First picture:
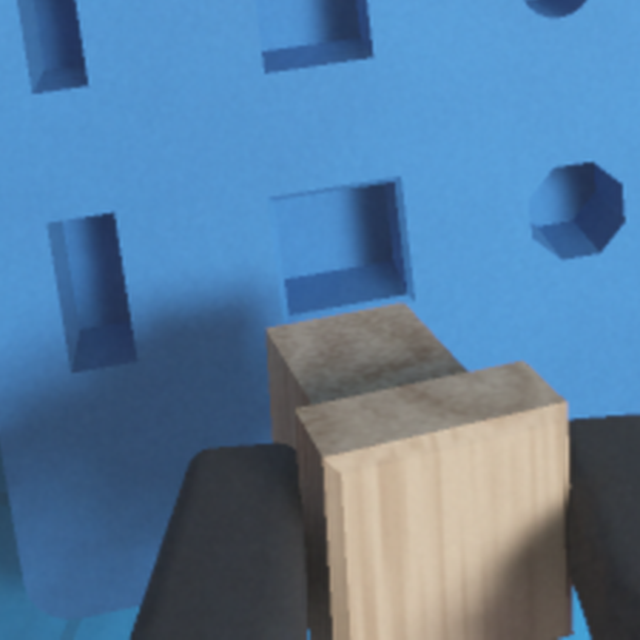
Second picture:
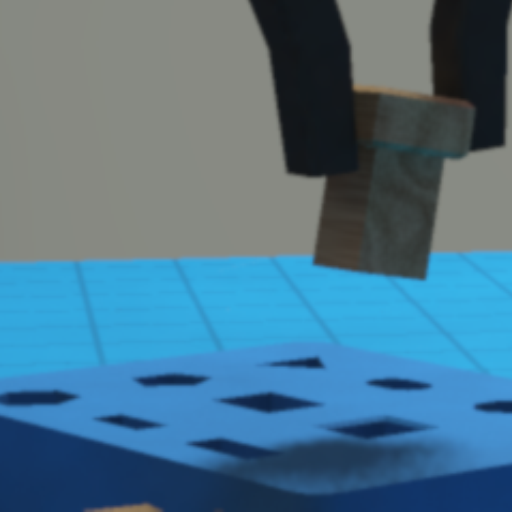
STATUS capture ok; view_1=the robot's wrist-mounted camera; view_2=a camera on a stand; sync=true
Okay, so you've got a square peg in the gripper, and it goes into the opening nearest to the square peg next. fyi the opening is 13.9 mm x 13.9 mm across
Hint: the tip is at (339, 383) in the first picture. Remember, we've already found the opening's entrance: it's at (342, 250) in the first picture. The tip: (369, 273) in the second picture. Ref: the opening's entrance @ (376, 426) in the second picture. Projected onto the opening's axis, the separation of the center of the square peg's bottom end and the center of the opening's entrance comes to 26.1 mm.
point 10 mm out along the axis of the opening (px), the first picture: (353, 285)
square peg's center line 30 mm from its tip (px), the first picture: (459, 557)
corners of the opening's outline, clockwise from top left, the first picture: (274, 203), (395, 183), (408, 297), (289, 318)
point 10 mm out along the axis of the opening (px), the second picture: (376, 366)
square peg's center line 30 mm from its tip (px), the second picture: (396, 92)
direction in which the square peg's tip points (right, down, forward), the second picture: [-0.13, 0.98, -0.12]
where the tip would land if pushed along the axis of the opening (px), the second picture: (367, 431)
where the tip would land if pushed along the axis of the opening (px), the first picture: (314, 276)
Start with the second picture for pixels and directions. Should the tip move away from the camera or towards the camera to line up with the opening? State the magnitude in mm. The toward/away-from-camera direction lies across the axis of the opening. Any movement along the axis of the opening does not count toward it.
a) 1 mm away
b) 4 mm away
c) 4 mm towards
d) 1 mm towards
b
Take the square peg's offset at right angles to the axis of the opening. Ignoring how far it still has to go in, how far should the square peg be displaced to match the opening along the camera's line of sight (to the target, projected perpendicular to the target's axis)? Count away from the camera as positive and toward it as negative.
+4 mm
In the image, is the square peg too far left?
Yes
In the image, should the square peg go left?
No
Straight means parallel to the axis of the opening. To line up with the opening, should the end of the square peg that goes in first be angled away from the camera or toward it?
away
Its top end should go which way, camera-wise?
Toward the camera.
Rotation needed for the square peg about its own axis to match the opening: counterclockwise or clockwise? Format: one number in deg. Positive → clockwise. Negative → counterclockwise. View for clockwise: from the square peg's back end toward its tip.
-4
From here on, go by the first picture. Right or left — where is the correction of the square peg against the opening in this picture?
Right
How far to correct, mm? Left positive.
-4 mm
